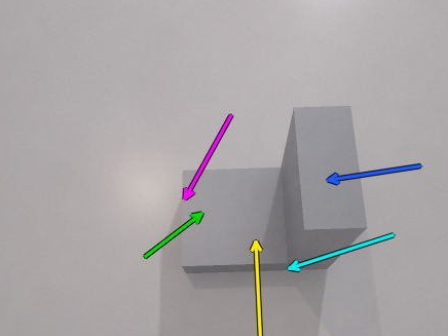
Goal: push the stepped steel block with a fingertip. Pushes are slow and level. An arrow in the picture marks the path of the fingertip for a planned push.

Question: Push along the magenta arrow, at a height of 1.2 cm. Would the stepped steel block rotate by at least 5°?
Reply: Yes
